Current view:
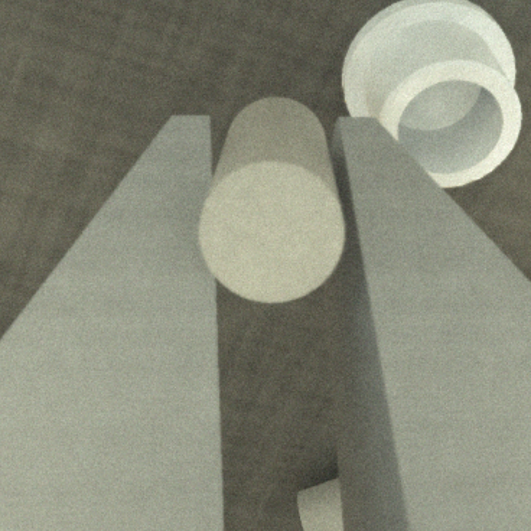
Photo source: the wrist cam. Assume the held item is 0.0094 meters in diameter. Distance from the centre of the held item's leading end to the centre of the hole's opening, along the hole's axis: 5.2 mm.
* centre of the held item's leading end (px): (276, 146)
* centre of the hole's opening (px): (450, 127)
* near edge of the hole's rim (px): (438, 82)
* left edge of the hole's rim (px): (399, 143)
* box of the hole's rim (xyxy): [397, 80, 503, 173]
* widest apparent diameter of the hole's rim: 108 px
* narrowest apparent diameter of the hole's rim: 91 px
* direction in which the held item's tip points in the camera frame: [0.00, -0.17, 0.99]
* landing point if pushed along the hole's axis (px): (272, 120)
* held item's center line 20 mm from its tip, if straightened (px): (296, 274)
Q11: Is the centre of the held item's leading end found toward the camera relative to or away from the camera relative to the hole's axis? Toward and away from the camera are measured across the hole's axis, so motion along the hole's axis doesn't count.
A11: toward
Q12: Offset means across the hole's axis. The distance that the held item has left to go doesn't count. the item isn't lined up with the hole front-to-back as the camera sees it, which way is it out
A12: forward, toward the camera
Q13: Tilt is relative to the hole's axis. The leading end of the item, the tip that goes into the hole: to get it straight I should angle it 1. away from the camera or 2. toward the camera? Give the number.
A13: 2
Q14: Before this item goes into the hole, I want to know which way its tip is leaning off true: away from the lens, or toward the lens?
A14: Away from the lens
